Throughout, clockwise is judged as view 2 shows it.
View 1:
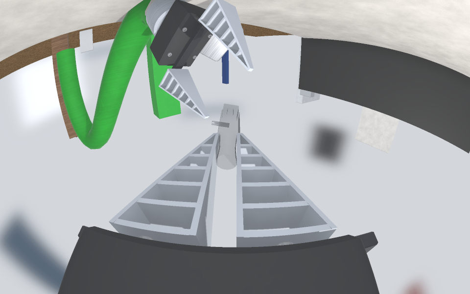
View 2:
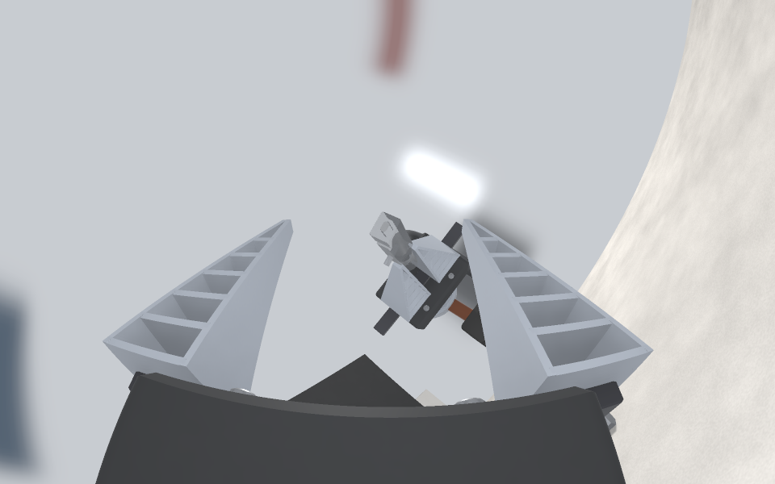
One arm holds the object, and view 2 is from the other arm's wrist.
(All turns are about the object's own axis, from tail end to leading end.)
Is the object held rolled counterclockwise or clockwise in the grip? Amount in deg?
counterclockwise, 10 degrees

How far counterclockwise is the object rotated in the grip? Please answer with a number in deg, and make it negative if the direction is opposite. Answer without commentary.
+10
